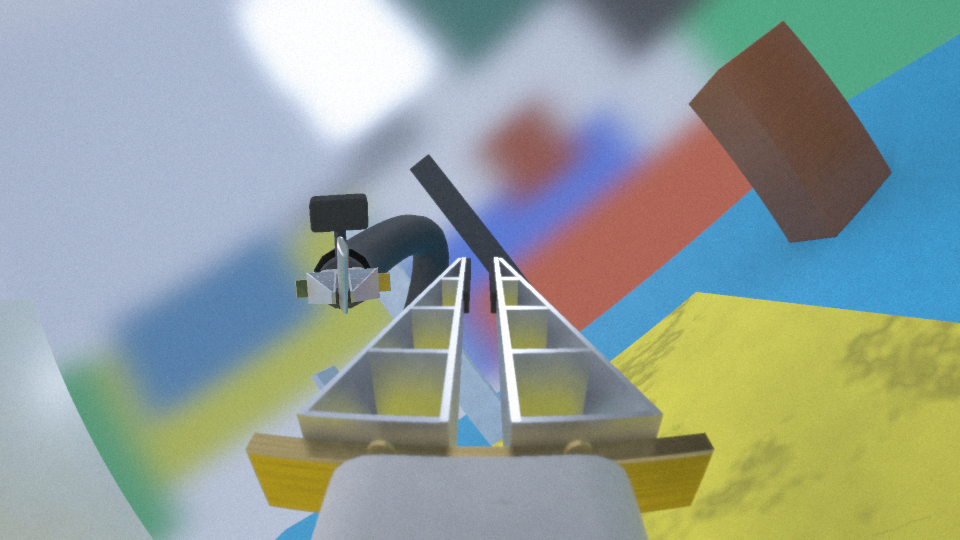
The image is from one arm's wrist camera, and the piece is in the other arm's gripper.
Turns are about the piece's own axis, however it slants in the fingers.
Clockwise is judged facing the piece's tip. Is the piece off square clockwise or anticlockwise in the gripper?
anticlockwise
